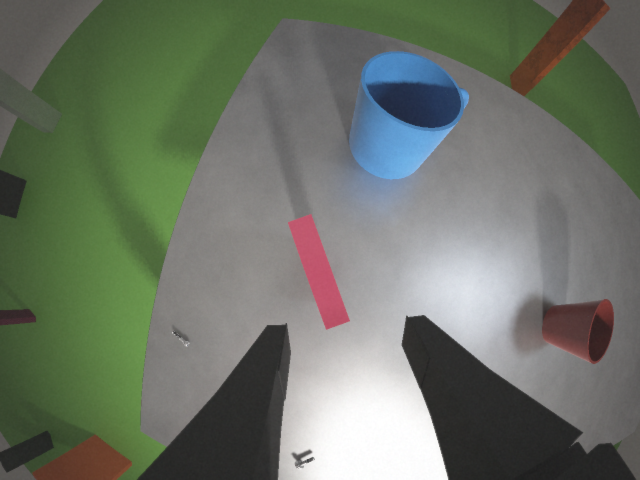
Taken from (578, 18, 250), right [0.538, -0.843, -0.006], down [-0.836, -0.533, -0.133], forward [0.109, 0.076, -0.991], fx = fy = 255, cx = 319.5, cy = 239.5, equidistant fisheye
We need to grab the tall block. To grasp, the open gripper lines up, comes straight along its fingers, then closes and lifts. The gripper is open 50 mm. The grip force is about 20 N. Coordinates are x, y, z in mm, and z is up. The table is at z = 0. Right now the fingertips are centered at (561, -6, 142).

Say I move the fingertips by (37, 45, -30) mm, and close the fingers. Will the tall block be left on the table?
No

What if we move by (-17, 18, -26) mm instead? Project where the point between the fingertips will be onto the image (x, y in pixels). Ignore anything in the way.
(296, 331)

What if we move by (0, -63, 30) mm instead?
(483, 418)

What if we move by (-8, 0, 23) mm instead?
(341, 371)

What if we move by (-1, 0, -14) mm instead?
(343, 330)

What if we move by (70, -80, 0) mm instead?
(532, 285)

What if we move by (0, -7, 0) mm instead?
(361, 344)

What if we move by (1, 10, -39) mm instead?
(328, 310)
